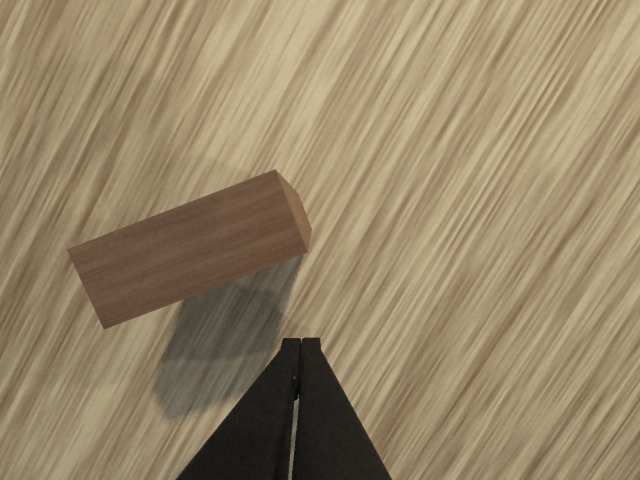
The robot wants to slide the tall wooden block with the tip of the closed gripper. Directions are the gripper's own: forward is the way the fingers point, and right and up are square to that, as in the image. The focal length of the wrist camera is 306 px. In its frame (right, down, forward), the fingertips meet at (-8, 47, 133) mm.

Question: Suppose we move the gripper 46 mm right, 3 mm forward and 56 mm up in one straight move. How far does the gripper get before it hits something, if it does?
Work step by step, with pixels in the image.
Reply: Path of the gripper's tip: (301, 347) to (407, 215)
Height above the table: 9 mm to 9 mm
Nothing is in the way.
Answer: All the way

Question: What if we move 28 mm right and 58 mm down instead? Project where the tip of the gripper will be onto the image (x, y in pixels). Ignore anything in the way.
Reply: (363, 463)
